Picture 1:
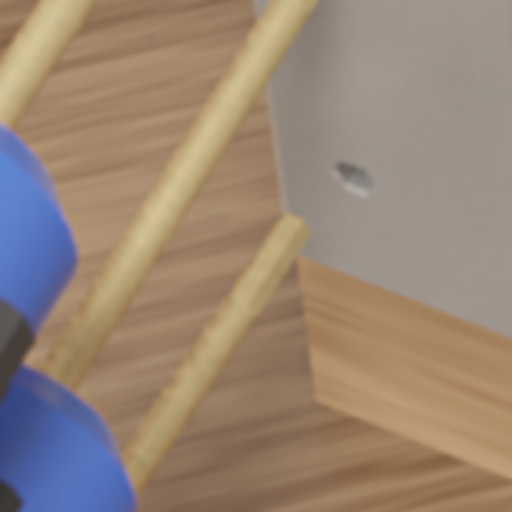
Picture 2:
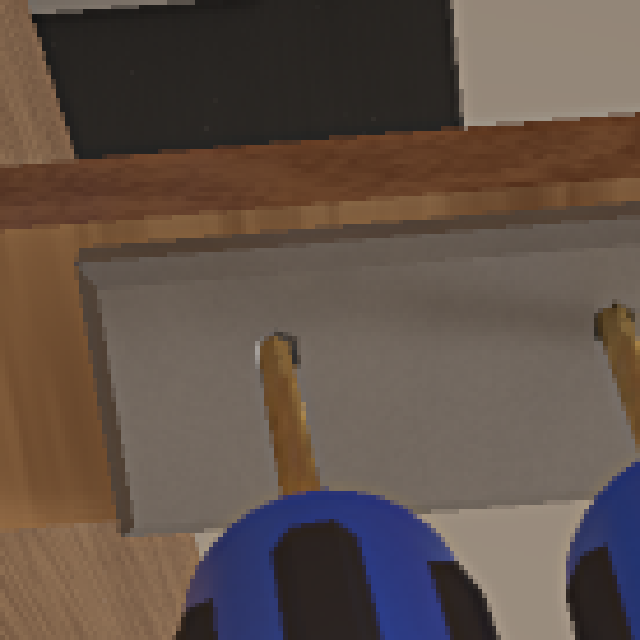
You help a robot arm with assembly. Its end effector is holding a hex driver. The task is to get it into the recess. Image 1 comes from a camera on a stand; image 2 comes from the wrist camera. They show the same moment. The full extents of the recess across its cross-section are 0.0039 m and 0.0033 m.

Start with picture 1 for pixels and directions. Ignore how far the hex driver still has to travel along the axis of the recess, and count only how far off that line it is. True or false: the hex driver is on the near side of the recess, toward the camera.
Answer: False
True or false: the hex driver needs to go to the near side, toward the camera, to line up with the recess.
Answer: True
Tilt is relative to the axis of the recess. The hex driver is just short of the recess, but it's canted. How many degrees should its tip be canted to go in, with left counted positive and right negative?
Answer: +2.1°
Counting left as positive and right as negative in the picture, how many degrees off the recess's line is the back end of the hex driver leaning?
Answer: 2.1°
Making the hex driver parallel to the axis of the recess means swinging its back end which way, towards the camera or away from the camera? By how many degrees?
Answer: Away, 4.1°
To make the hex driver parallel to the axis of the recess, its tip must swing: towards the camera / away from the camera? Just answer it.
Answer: Towards
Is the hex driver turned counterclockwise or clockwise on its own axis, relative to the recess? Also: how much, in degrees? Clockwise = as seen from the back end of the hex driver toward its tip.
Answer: Can't tell exactly from this view: probably between 20.0° clockwise and 12.0° counterclockwise. I'd look again from closer, or from another side.
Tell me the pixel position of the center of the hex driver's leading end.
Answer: (295, 224)
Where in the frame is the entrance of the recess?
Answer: (354, 179)
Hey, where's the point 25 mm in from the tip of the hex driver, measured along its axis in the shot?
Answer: (150, 444)
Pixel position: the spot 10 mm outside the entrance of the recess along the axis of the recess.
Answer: (300, 269)
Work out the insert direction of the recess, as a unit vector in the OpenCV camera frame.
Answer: [0.43, -0.81, 0.40]
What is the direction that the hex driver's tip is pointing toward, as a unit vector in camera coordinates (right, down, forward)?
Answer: [0.44, -0.76, 0.47]
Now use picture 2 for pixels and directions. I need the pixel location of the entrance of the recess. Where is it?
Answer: (278, 354)
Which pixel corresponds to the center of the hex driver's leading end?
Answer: (273, 352)
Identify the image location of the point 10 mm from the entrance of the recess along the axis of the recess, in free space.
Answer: (277, 396)
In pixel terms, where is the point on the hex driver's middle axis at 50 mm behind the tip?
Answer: (324, 610)
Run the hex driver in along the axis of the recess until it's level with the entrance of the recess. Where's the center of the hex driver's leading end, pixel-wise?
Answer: (274, 327)
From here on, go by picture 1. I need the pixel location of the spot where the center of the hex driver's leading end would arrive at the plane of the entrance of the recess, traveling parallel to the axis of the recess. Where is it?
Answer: (329, 169)
